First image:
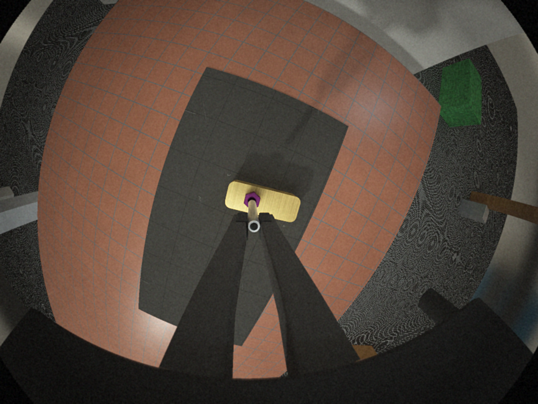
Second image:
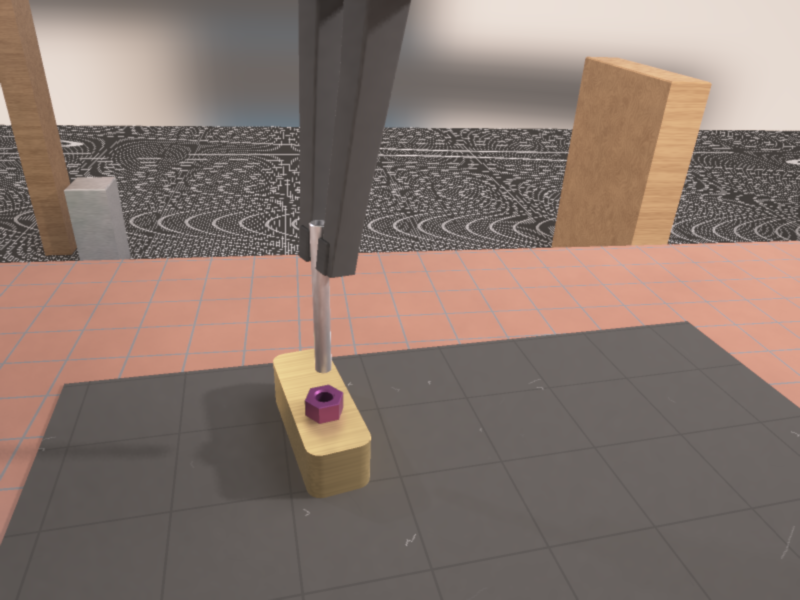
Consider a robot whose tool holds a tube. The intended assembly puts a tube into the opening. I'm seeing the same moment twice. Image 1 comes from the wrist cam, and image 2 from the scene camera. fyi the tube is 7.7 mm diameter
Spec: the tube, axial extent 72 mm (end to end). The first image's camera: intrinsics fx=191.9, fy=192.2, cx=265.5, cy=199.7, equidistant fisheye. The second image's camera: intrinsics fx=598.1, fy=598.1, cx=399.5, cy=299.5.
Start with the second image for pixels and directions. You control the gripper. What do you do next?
It's lined up and straight, so guide it straight in.
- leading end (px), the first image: [252, 203]
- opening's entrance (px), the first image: [252, 201]
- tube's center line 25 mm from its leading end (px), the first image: [252, 209]
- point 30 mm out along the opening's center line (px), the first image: [252, 207]
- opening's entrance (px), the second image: [324, 395]
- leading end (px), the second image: [323, 368]
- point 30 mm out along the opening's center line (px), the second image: [323, 342]
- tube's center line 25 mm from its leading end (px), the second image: [321, 322]
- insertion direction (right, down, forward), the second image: [-0.04, 0.88, 0.48]
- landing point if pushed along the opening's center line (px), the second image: [323, 395]
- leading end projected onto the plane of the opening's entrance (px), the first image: [252, 200]
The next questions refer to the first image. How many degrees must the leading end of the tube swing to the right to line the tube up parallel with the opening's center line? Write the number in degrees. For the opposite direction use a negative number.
+1
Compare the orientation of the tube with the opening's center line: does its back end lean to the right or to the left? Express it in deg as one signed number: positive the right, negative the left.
+1
